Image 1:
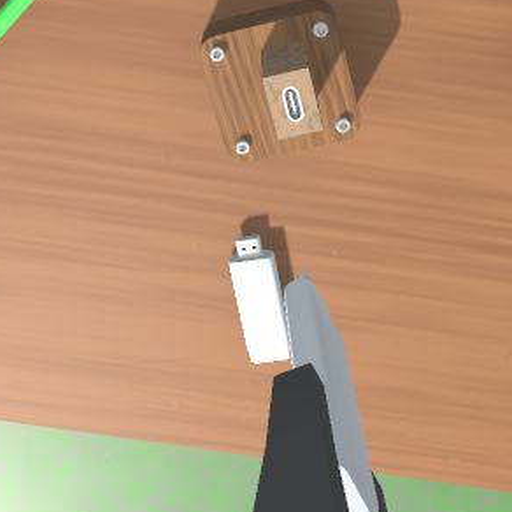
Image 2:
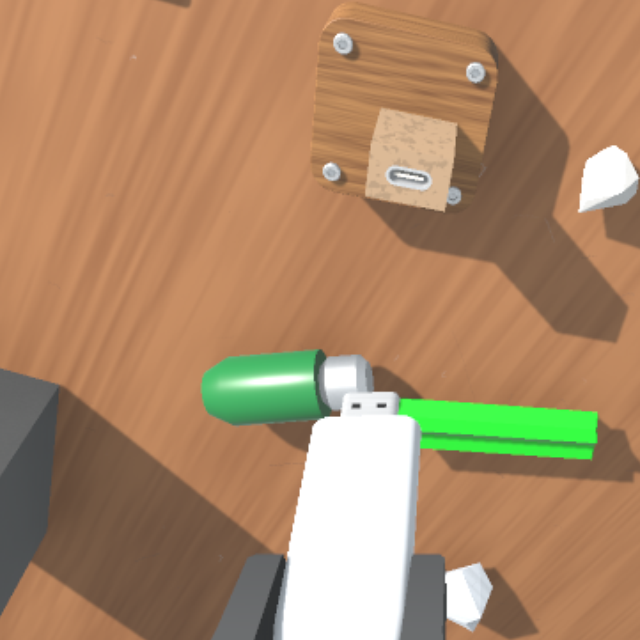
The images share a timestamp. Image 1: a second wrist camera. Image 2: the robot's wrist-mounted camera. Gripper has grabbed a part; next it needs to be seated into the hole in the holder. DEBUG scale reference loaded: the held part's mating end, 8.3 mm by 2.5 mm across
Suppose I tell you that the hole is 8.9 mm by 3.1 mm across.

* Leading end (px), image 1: [309, 290]
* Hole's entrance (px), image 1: [293, 104]
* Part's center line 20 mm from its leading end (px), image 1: [321, 366]
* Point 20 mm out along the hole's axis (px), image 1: [296, 136]
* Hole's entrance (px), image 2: [408, 178]
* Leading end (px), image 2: [371, 397]
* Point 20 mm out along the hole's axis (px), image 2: [401, 217]
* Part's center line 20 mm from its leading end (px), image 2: [359, 494]
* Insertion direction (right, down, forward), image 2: [-0.01, -0.64, 0.77]
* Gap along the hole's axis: 82.5 mm
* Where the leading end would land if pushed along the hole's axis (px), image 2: [411, 174]
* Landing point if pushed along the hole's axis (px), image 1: [288, 103]
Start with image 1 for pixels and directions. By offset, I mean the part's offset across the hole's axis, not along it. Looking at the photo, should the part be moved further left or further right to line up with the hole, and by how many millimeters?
Further right, 1.0 mm
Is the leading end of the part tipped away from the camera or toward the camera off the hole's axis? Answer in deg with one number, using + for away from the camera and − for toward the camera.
2
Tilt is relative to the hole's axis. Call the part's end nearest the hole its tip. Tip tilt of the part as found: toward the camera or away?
As found, the tip is tilted 2° away from the camera.
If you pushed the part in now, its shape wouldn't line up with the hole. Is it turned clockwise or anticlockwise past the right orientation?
It's turned anticlockwise past it.
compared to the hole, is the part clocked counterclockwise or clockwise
counterclockwise
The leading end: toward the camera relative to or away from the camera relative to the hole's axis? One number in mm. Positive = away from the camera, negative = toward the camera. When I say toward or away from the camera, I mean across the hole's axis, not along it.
-0.2
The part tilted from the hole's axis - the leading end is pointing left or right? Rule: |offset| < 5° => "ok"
ok
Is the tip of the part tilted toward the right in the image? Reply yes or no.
no
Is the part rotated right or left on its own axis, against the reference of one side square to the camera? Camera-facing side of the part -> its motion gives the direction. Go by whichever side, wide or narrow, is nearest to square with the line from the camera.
Left
